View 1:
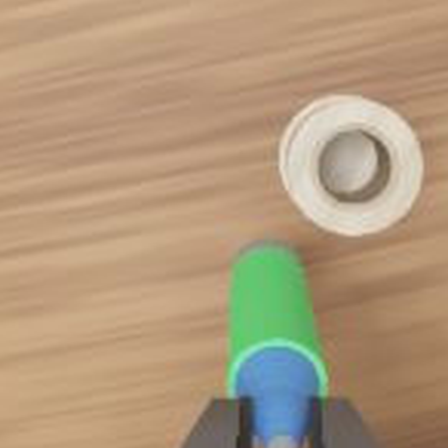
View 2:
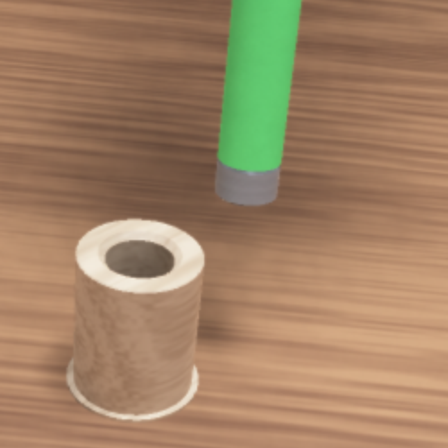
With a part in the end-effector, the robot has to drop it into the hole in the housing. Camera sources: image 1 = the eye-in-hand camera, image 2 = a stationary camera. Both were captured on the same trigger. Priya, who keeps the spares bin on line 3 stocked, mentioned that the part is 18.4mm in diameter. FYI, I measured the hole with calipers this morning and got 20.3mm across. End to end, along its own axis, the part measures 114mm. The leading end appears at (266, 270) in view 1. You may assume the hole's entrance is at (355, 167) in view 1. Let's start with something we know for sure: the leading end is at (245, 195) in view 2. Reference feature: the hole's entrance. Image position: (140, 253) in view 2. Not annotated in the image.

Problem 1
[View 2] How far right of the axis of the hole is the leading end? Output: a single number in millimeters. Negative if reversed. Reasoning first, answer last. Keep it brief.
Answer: Leading end at (245, 195), hole at (140, 253)
Gap along the axis ≈ 10.5 mm
Pushed straight in, it lands at (241, 225)
Its miss has a component of 98.3 px right
Scale that way ≈ 3.42 px/mm
Offset = 98.3 / 3.42 = 28.7 mm
So: 28.7
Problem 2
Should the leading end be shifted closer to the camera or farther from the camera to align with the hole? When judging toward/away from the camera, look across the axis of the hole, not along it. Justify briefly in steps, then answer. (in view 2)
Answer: Leading end at (245, 195), hole at (140, 253)
Gap along the axis ≈ 10.5 mm
Pushed straight in, it lands at (241, 225)
Its miss has a component of 38.1 px farther from the camera
Scale that way ≈ 1.88 px/mm
Offset = 38.1 / 1.88 = 20.3 mm
So: Closer
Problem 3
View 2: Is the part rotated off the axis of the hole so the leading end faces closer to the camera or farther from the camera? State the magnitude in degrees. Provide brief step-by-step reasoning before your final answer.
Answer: If it were straight, the part would be seen about 59° from end-on
It's seen about 66° from end-on
Its back end leans 66 - 59 = 7° farther from the camera, so its leading end points closer to the camera
So: Closer, 7°
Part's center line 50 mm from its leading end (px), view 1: (272, 335)
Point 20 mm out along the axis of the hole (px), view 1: (361, 172)
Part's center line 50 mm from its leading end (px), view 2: (264, 25)
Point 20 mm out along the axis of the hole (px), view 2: (143, 193)
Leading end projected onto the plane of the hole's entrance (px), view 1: (267, 264)
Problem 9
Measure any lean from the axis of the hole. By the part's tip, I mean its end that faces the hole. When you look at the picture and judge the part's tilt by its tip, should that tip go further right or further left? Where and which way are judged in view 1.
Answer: The tip should go further right.
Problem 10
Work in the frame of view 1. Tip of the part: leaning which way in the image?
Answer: Left
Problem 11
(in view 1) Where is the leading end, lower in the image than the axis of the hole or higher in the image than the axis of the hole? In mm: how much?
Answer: Lower, 26.1 mm
